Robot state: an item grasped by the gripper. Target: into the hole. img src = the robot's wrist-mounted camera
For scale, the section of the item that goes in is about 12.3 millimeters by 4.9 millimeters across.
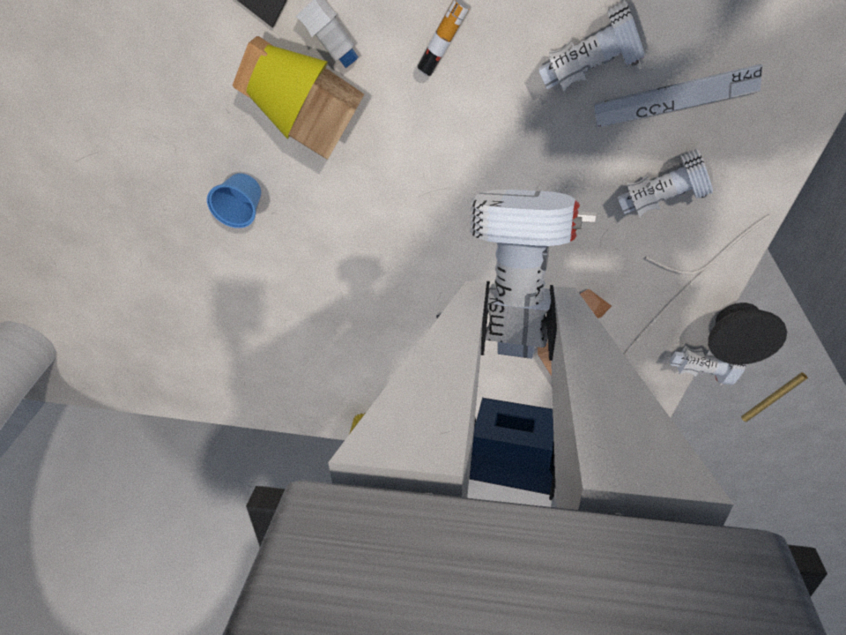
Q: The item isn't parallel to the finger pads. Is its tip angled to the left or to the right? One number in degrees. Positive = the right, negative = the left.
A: 2
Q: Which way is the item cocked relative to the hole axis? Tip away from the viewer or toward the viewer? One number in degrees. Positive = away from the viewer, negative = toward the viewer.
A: -5
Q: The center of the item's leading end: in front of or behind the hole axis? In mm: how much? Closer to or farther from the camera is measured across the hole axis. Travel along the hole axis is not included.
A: behind, 4 mm
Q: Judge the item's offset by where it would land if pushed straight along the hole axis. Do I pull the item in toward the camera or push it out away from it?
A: Pull it in toward the camera, 4 mm.
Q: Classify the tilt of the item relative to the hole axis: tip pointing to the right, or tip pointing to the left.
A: right
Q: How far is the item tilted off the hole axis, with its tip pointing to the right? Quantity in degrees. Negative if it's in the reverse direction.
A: 2
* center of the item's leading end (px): [515, 353]
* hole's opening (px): [515, 422]
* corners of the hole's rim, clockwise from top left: [497, 413], [534, 419], [533, 431], [495, 425]
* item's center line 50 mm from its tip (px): [523, 215]
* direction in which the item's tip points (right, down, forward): [0.03, 0.88, 0.48]
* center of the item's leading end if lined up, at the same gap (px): [521, 360]
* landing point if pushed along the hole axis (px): [509, 414]
